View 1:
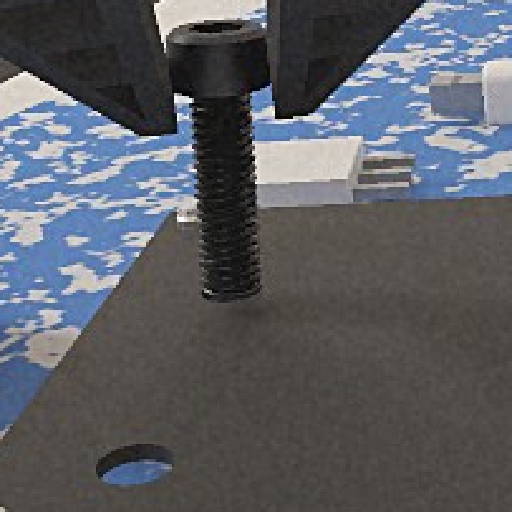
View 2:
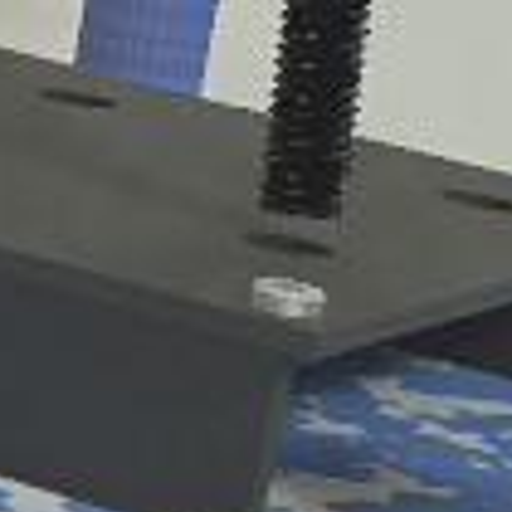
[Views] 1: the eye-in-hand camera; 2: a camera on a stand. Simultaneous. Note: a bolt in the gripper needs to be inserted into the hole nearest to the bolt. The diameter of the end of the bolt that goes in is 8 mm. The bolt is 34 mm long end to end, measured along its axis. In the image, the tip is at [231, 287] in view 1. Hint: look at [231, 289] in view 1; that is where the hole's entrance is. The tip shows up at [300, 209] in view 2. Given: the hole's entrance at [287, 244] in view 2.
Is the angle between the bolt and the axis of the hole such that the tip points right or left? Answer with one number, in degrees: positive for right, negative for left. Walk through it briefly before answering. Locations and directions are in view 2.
Tip at [300, 209]
10 mm back along its center line: [316, 89]
If it were straight, that would be at [325, 90]
The difference has a component of 9.1 px left
At about 11.85 px/mm, that's 9.1 / 11.85 = 0.8 mm
Its top leans asin(0.8 / 10) = 5° that way, so its tip points right
So: 5
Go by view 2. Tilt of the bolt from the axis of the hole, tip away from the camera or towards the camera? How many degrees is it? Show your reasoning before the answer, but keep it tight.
If it were straight, the bolt would be seen about 80° from end-on
It's seen about 80° from end-on
Its top leans 80 - 80 = 0°
So: 0°
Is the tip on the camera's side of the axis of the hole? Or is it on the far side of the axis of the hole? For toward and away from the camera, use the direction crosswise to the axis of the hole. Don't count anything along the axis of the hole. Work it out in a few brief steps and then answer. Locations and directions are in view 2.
View 2: tip at [300, 209], hole at [287, 244]
View 1: tip at [231, 287], hole at [231, 289]
Let g be the gap along the axis, d the offset away from view 2's camera, and s the offset to the right in view 2
s ≈ 0.5 mm
In view 2 it looks 3.1 mm out along the axis: 0.98 g + 0.18 d = 3.1
In view 1 it looks 0.2 mm out along the axis: 0.92 g - 0.39 d - 0.04 s = 0.2
Solving: g = 2.3 mm, d = 4.8 mm
So: far side
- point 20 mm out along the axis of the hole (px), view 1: [211, 144]
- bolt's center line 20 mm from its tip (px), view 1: [222, 136]
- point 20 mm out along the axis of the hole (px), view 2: [337, 1]
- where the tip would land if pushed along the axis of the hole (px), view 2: [295, 235]
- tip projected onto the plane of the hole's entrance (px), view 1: [234, 303]
